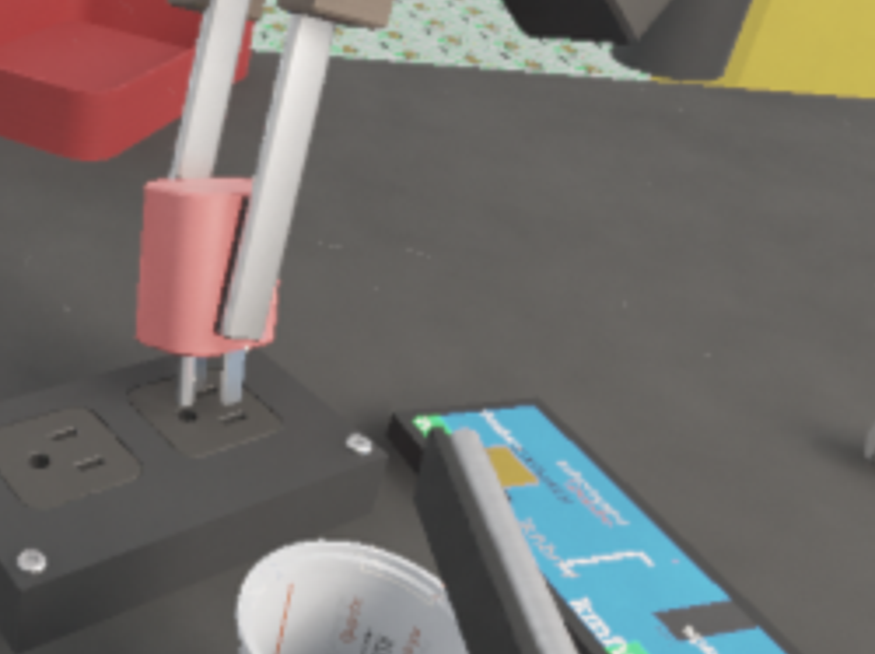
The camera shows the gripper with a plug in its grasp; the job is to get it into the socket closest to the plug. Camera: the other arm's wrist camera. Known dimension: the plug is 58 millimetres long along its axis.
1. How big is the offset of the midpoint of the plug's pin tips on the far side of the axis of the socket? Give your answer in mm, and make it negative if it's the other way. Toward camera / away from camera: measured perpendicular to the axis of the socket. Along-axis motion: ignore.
-1.7
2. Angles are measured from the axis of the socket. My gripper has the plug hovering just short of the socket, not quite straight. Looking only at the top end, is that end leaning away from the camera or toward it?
Away from the camera.
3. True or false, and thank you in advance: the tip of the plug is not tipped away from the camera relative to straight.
True
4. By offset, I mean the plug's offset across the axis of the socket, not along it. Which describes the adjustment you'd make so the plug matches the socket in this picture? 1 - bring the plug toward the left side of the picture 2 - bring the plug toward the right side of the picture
2
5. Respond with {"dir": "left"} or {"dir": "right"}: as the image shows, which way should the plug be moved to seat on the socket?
{"dir": "right"}
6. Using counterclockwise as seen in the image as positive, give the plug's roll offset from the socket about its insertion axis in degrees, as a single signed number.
9.1
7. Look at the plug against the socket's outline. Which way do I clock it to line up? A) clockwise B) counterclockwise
A
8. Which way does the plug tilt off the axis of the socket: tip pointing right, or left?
Right
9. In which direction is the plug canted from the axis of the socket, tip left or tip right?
Right
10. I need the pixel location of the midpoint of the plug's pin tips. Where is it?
(199, 400)
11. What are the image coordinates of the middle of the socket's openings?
(203, 409)
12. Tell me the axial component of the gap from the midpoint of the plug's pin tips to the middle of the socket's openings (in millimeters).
3.9
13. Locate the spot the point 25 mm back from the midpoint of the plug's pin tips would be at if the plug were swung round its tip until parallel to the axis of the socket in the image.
(213, 321)
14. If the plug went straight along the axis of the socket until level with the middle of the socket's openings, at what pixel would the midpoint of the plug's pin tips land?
(197, 411)
